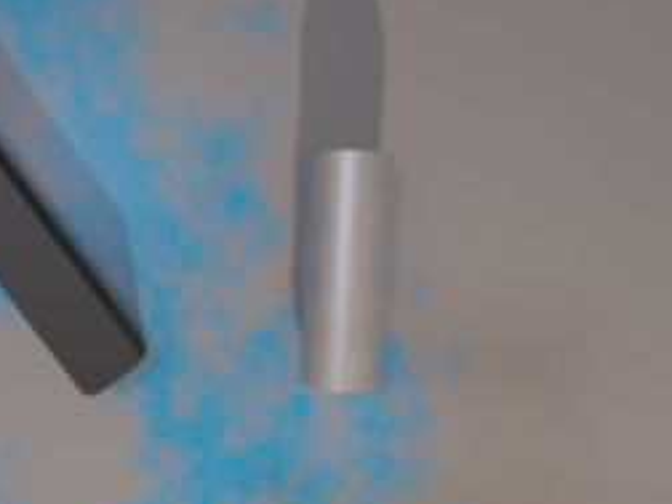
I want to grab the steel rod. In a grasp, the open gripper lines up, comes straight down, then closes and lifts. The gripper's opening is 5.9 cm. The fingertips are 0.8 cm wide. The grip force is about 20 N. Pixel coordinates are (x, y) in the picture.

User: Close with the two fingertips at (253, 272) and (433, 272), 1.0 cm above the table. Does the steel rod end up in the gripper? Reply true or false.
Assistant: true
